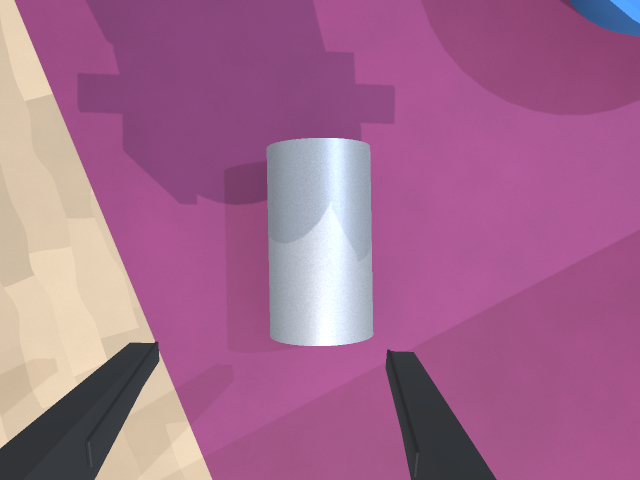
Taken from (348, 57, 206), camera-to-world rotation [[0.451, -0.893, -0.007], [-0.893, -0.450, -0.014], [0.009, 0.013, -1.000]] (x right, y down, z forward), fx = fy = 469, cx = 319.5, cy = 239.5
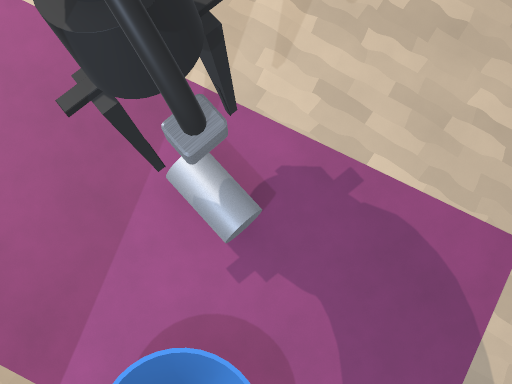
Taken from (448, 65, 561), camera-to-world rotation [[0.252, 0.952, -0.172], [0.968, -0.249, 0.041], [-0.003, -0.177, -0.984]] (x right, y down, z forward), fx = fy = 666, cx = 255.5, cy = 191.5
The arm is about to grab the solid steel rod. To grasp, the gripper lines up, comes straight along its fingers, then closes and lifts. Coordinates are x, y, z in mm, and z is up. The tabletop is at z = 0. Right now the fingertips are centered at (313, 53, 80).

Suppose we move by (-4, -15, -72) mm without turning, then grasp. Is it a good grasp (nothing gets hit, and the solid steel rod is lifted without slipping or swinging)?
No
